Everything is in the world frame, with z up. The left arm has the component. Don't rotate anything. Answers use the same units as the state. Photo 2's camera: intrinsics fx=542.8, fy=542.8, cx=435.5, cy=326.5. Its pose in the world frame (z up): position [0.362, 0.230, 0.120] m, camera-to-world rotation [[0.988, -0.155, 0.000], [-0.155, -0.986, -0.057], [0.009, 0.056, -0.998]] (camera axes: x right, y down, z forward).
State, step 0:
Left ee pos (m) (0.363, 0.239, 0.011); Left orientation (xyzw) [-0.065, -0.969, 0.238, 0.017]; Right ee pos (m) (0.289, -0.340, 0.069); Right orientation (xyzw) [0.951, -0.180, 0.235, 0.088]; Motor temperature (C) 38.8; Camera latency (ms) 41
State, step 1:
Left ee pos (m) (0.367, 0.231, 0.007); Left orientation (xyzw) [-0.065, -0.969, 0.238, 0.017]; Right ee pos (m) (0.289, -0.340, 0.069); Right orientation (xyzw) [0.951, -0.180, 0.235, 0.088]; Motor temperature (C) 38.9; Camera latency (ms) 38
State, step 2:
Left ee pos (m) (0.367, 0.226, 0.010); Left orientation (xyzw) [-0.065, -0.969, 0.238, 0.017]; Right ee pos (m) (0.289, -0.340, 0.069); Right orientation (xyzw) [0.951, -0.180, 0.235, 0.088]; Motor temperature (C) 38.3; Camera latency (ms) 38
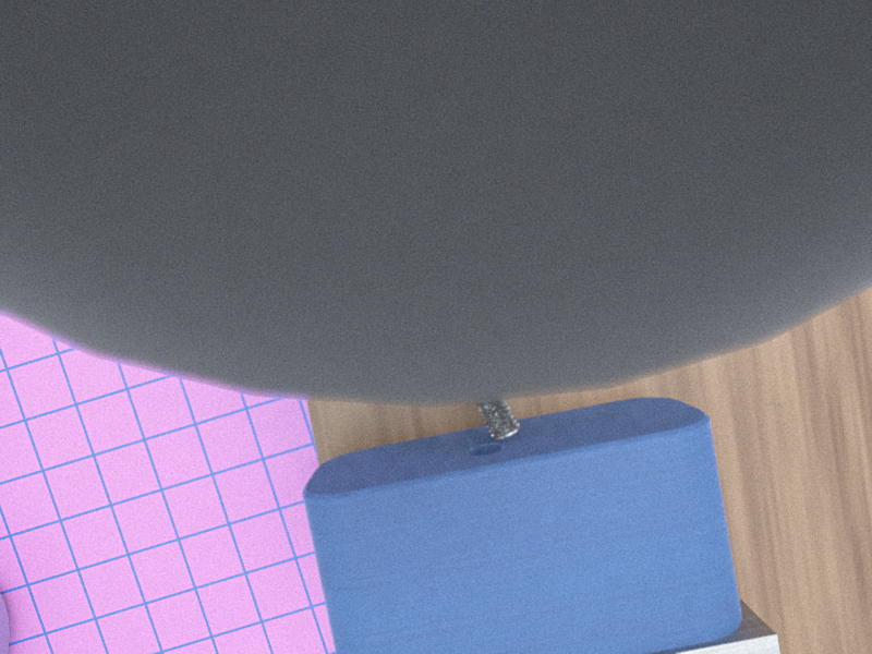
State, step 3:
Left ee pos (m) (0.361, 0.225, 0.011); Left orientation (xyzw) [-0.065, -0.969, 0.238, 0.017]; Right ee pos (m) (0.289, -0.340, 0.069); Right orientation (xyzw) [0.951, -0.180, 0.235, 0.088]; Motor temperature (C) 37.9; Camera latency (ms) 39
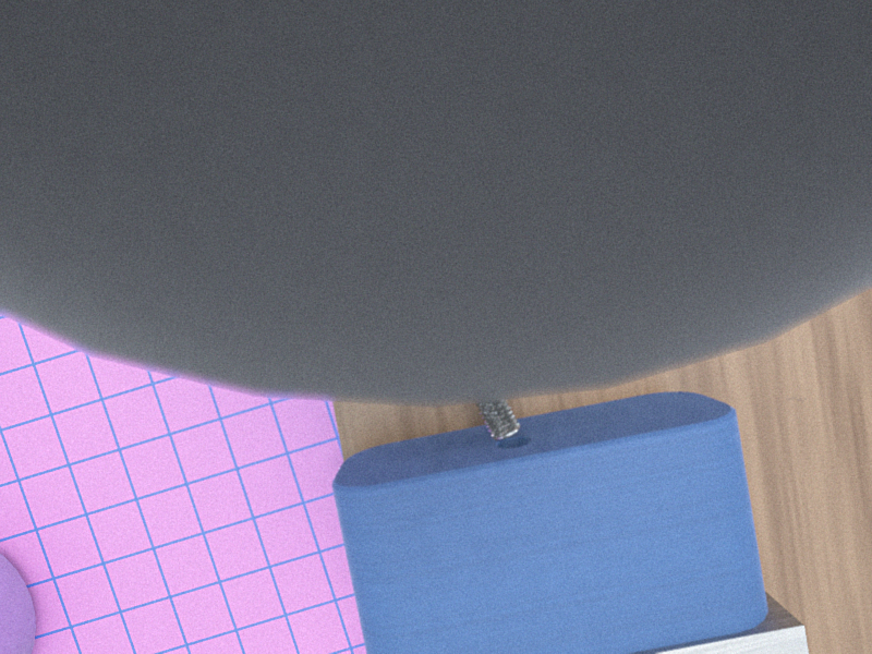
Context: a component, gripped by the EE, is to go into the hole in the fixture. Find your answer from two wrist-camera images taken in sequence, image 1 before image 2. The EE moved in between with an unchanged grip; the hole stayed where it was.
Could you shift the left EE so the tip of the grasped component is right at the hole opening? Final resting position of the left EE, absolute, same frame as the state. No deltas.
(0.362, 0.224, 0.015)
